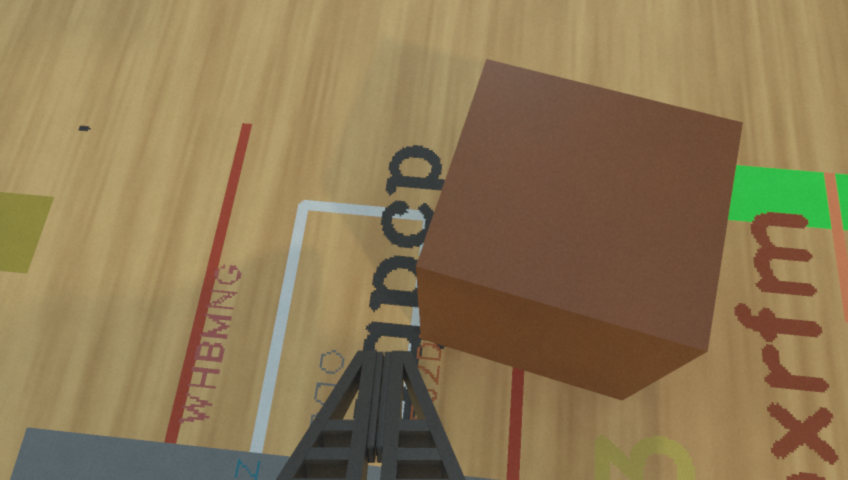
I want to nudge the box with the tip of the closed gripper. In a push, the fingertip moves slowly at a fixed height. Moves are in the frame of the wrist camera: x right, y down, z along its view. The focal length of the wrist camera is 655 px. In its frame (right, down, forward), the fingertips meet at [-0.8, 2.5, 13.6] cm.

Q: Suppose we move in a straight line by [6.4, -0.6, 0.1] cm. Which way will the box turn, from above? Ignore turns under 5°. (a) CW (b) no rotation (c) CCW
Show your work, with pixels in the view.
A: The push goes from [384, 358] to [688, 330].
In the view, it goes mostly right.
The center of mass is at [560, 245]. Projected to the push's height, it's at [581, 200].
The push's line passes below the center of mass.
Pushing right, below the center of mass, turns it counterclockwise.
Answer: c
